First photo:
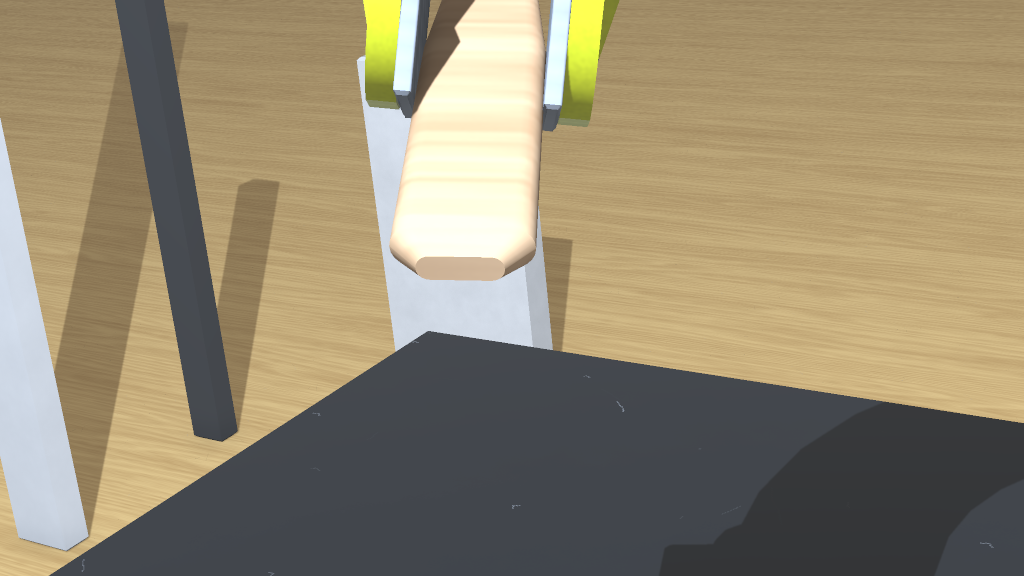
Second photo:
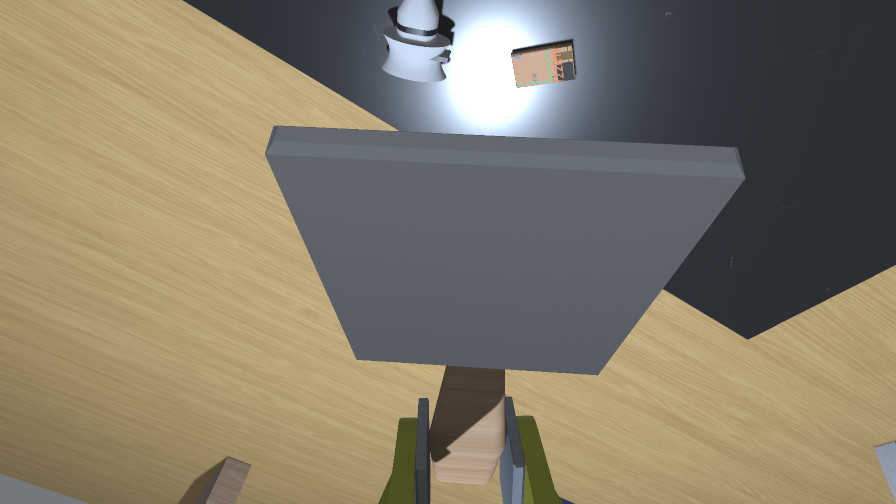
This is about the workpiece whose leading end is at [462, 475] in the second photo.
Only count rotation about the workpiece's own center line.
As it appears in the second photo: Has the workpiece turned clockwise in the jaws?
Yes
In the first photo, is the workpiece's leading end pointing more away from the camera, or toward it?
Toward
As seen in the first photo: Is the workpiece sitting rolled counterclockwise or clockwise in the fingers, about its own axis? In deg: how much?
Counterclockwise, 5 deg
